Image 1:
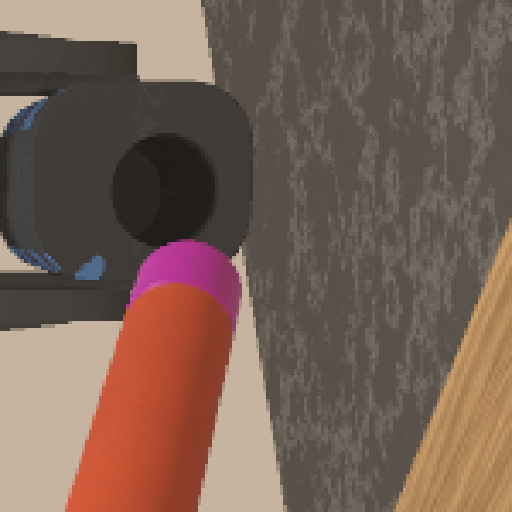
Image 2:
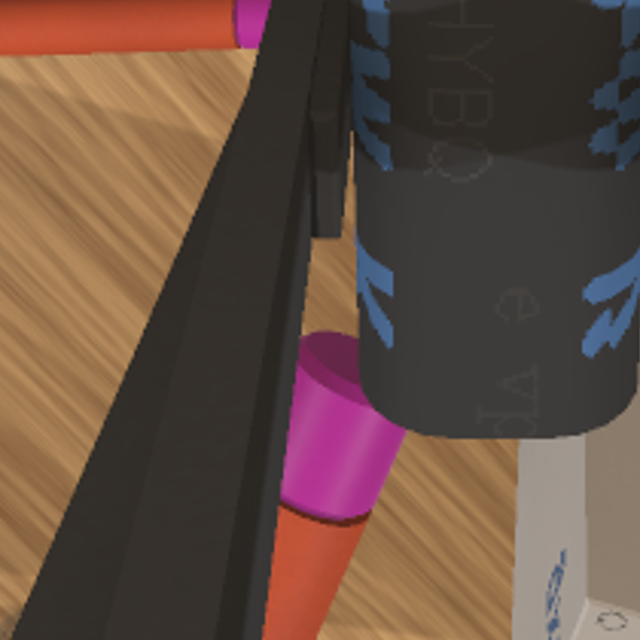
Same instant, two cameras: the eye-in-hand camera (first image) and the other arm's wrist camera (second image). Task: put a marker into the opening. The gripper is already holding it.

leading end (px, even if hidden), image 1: (189, 287)
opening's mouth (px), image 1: (165, 191)
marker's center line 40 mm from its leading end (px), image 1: (141, 472)
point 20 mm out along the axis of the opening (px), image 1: (201, 189)
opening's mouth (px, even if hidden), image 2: (483, 307)
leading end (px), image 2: (360, 361)
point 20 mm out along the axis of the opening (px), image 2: (482, 499)
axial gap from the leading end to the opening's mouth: 7 mm
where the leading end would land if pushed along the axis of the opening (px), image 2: (358, 295)
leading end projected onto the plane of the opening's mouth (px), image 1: (177, 284)
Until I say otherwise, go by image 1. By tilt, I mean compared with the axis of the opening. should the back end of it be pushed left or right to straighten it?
right
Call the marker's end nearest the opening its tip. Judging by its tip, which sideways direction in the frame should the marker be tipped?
Left
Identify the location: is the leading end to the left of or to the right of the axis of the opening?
right
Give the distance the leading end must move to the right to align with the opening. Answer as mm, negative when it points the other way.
-2
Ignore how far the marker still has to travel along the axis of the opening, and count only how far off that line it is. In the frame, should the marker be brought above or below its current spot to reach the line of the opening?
Above
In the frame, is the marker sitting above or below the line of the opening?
Below
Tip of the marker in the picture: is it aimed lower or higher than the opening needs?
higher
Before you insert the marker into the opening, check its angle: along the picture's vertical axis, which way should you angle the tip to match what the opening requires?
Down
